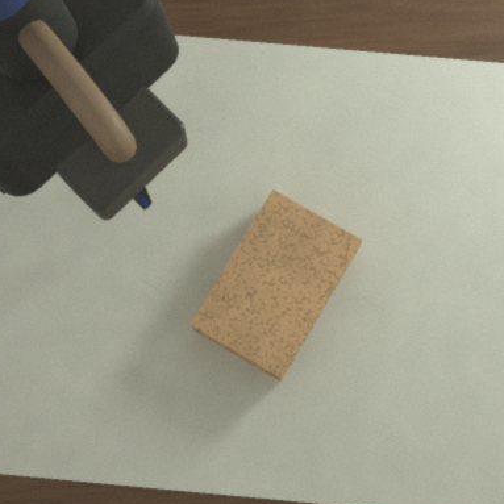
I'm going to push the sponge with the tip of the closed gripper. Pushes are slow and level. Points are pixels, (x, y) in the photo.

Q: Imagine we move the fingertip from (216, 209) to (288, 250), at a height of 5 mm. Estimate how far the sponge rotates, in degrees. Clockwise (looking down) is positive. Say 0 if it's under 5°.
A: 20
